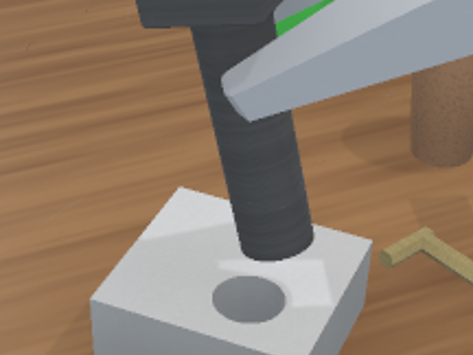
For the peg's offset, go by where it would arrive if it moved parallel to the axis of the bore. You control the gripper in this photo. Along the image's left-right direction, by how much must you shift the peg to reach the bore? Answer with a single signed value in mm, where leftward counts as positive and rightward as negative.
+5.0 mm
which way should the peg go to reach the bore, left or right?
left
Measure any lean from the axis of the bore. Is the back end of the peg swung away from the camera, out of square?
Yes
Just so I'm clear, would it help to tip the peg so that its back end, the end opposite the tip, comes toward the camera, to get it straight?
Yes
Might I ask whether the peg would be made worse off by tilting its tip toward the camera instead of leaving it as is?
Yes
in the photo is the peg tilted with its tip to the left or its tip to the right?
right
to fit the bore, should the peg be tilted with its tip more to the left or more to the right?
left
